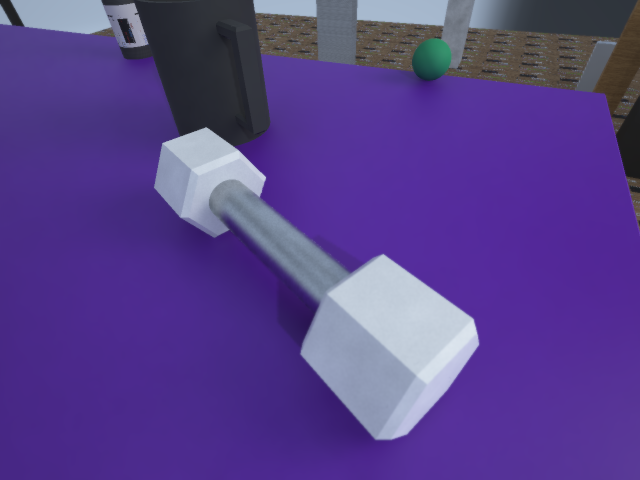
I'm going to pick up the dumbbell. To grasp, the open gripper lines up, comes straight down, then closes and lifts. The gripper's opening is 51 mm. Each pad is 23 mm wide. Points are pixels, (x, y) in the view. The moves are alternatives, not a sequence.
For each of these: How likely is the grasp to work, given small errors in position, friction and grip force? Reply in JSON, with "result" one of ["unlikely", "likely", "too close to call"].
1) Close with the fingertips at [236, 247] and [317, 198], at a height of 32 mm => {"result": "unlikely"}
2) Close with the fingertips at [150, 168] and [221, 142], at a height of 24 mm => {"result": "unlikely"}
